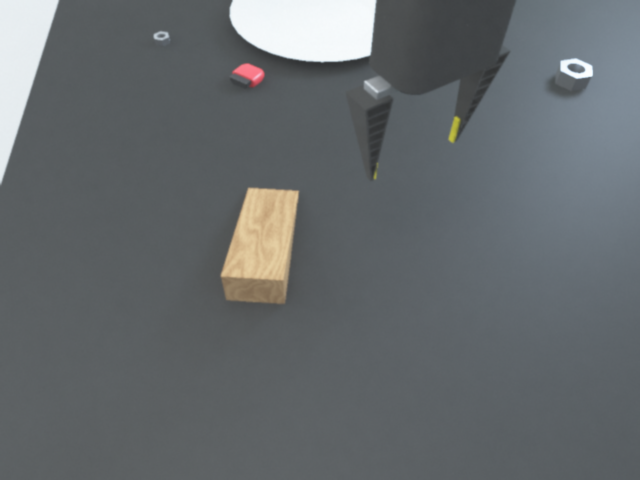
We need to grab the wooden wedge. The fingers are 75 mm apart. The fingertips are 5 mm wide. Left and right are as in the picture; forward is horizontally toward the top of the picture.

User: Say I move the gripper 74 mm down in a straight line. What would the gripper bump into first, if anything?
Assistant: The table
